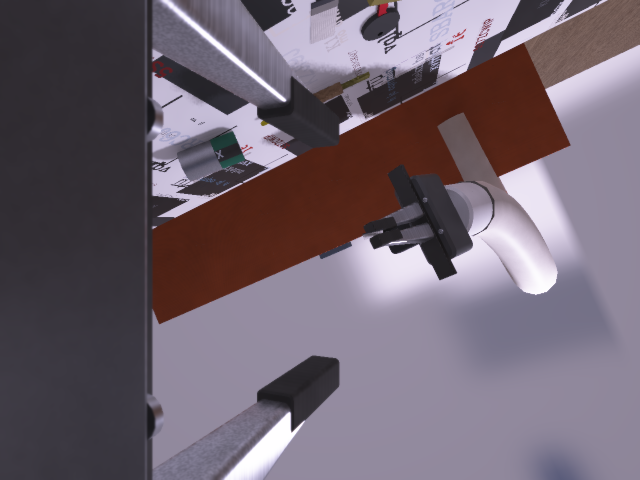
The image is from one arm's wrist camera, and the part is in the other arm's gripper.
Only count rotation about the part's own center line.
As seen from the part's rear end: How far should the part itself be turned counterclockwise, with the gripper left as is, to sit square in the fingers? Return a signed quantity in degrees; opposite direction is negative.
-10

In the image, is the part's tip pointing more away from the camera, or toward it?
toward
